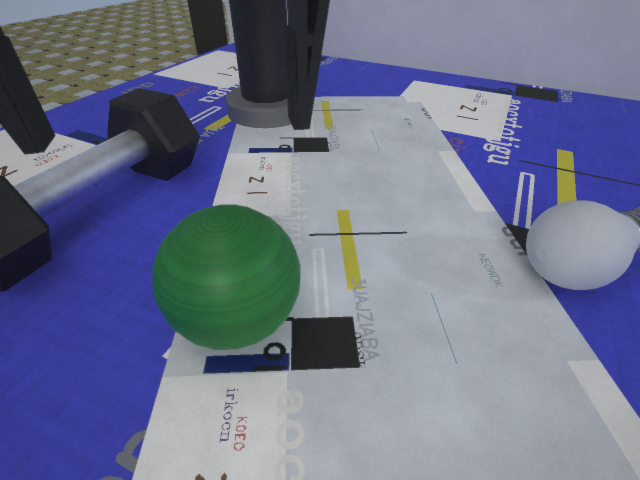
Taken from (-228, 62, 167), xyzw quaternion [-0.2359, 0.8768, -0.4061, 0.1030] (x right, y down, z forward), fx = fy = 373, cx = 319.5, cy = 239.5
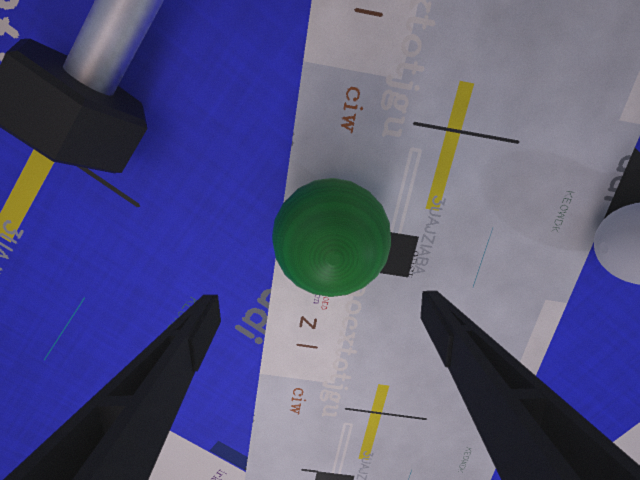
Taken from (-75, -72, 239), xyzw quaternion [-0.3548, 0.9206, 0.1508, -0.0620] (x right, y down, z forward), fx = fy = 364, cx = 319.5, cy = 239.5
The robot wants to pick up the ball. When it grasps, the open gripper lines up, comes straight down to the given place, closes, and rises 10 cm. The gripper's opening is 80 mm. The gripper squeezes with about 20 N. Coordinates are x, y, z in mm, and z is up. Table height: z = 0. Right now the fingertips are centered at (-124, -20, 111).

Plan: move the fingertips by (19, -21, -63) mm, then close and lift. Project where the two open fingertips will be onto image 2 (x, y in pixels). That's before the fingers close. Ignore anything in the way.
(245, 203) and (394, 200)

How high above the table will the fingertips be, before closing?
47 mm

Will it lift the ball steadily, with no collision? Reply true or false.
false
